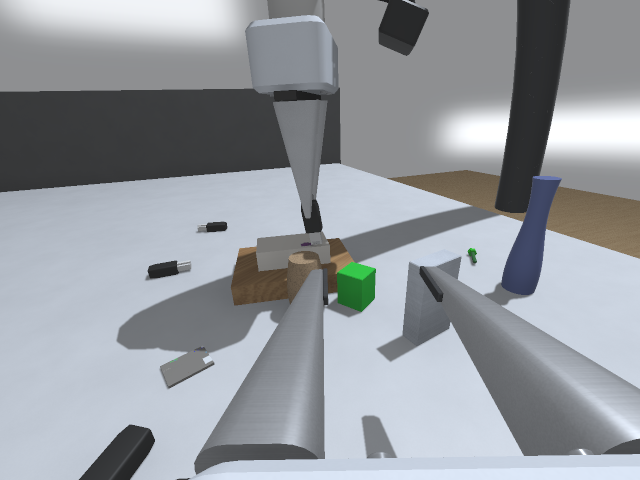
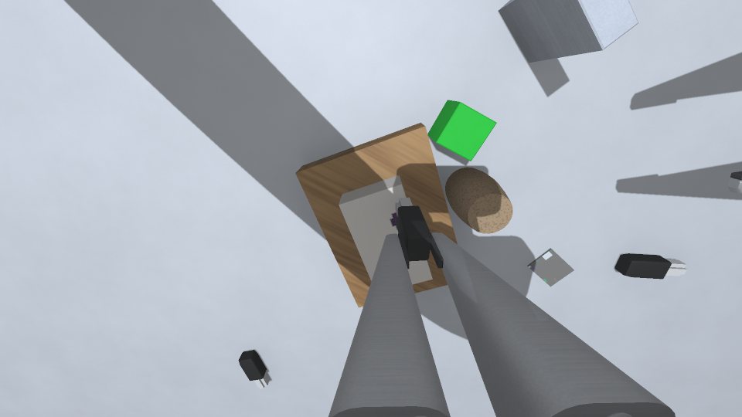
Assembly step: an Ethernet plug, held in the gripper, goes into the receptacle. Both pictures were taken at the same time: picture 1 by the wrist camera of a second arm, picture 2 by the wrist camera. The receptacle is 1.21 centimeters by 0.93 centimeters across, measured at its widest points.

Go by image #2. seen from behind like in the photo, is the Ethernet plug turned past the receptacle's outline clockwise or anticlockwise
clockwise
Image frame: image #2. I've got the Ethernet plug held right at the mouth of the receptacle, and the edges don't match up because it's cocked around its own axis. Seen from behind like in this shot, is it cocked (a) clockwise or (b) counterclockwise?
a
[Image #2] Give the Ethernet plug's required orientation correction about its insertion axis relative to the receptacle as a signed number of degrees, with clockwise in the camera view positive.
-18°
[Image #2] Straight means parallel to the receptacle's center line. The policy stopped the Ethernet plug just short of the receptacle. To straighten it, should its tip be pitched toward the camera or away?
Its tip should be pitched away from the camera.
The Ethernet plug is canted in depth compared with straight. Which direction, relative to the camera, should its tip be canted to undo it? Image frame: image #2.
Away from the camera
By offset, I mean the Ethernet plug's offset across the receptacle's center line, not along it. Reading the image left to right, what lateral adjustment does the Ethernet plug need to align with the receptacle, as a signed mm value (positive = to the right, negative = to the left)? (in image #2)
-4.6 mm
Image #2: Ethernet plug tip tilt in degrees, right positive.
-3
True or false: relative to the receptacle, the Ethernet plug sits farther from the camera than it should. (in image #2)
False
